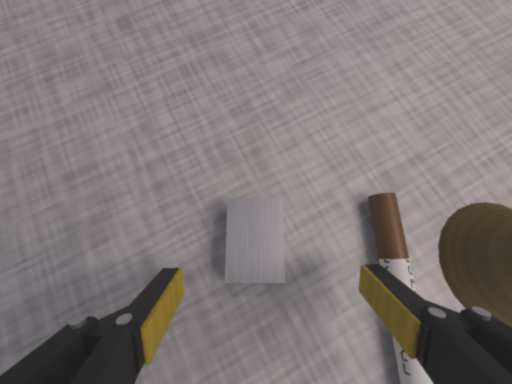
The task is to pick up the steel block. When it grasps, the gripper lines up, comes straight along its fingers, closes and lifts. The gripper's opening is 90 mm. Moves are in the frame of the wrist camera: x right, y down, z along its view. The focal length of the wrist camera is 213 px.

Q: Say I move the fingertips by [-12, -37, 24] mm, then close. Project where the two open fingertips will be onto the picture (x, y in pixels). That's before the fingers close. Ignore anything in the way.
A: [177, 205] and [321, 203]

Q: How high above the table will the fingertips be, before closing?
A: 15 mm

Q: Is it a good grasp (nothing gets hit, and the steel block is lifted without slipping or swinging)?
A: Yes.
